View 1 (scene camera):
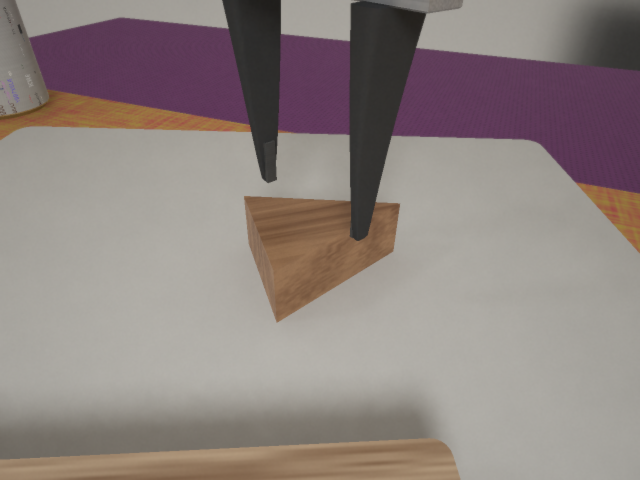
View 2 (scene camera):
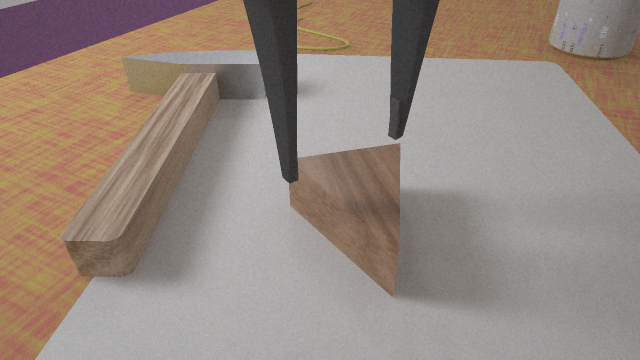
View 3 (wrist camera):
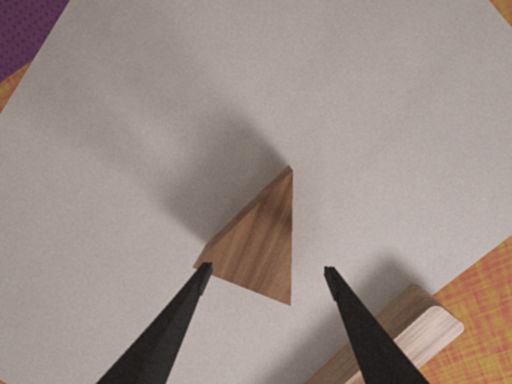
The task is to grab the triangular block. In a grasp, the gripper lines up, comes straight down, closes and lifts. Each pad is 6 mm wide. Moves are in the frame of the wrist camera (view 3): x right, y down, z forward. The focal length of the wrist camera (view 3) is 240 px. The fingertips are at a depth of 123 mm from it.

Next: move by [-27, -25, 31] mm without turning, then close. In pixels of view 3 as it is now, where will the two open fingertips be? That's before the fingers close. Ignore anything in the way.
[180, 213] and [268, 215]

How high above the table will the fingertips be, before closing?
9 mm

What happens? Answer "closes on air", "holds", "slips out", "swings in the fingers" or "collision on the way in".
collision on the way in

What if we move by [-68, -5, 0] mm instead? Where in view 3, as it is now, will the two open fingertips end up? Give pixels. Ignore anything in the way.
[81, 256] and [189, 259]

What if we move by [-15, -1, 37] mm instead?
[200, 248] and [285, 250]
